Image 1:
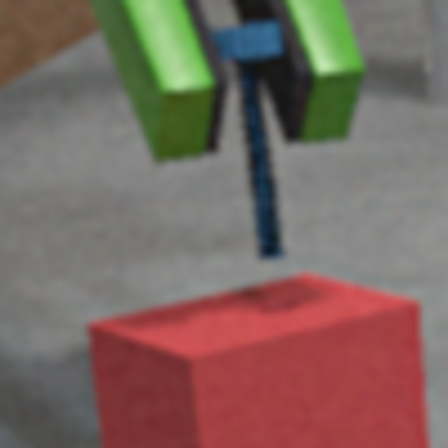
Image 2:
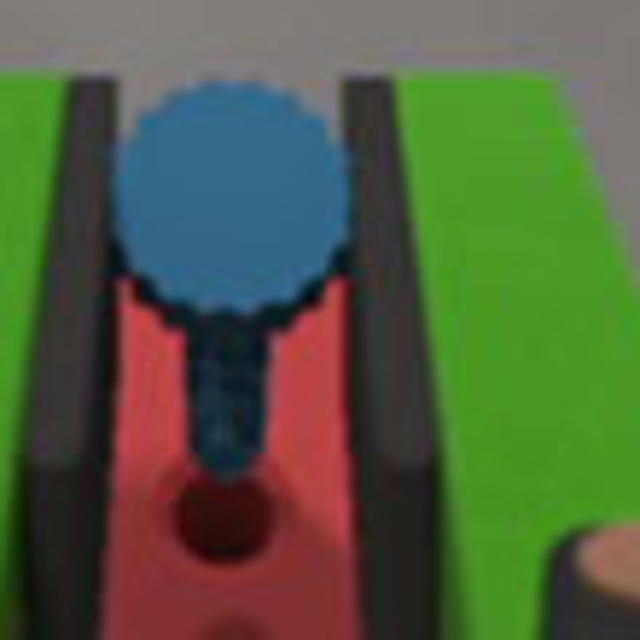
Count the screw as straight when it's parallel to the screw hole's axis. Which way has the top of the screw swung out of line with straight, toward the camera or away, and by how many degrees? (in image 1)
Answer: Away from the camera, 5.9°
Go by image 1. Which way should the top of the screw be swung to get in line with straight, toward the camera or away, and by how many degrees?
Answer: Toward the camera, 5.9°
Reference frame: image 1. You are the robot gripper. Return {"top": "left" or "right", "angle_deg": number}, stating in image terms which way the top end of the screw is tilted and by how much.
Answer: {"top": "left", "angle_deg": 2.1}
